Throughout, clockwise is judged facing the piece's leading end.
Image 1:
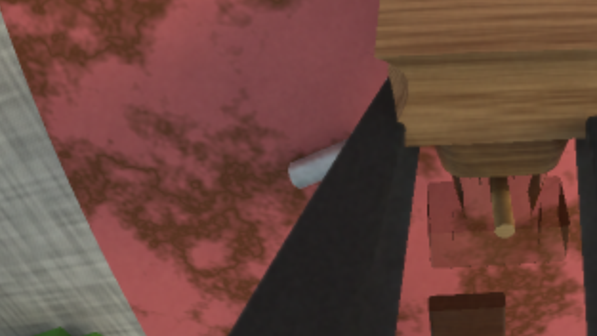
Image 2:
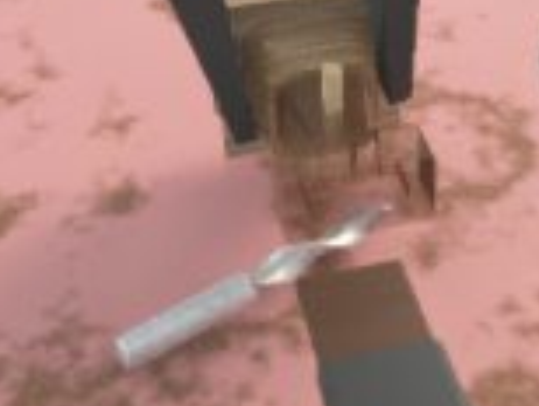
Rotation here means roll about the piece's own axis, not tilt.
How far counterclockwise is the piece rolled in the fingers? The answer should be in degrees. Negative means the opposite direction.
-6
